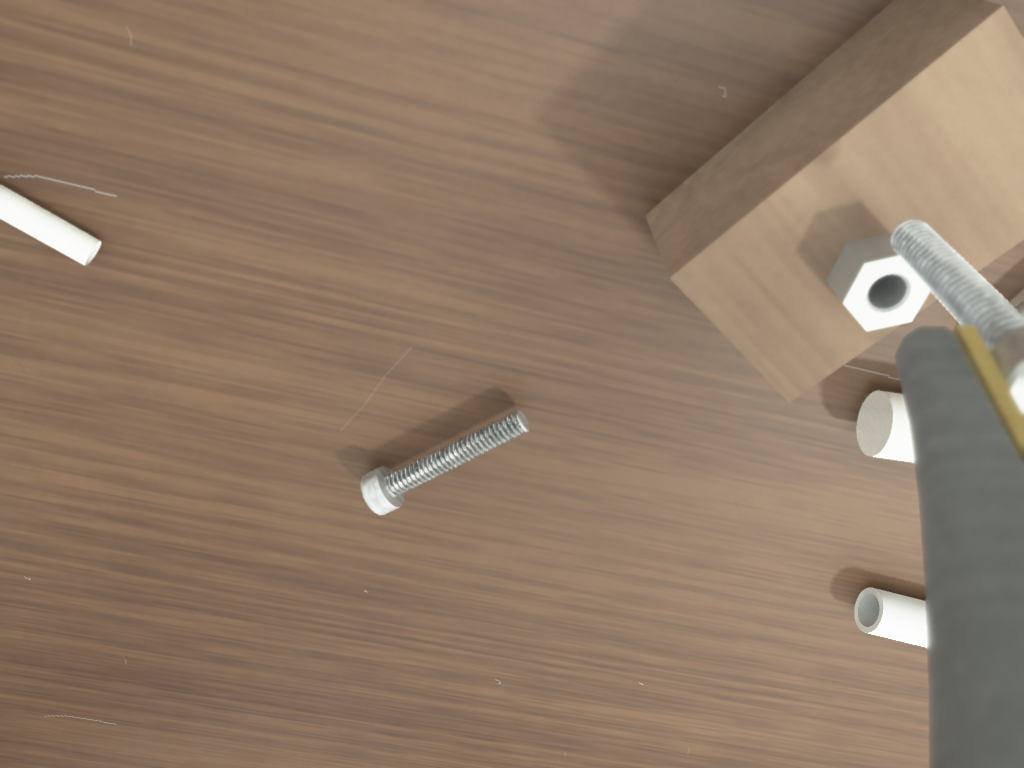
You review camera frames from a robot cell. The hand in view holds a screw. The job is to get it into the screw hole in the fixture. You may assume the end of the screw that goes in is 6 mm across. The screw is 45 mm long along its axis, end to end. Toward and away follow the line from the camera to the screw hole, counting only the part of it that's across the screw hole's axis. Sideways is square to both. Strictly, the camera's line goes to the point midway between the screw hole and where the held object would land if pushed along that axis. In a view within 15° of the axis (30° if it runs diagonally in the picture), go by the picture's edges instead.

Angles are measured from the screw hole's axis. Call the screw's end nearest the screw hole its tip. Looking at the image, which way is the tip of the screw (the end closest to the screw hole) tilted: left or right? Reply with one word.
right

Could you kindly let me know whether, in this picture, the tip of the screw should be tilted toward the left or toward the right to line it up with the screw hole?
The tip should be tilted toward the left.

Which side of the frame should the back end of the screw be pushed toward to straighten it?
Right

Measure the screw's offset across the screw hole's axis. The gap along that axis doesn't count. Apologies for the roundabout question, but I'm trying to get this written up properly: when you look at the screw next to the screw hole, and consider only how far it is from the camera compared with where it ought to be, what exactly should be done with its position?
Move it farther from the camera

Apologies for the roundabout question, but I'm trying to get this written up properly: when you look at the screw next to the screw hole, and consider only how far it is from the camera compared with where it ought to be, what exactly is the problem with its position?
It's too close to the camera

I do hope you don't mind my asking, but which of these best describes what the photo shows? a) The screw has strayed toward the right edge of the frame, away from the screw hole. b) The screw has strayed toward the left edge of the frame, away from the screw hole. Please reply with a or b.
a

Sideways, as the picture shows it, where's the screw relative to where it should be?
Too far right

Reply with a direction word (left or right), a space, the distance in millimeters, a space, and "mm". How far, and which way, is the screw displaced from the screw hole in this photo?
right 8.2 mm
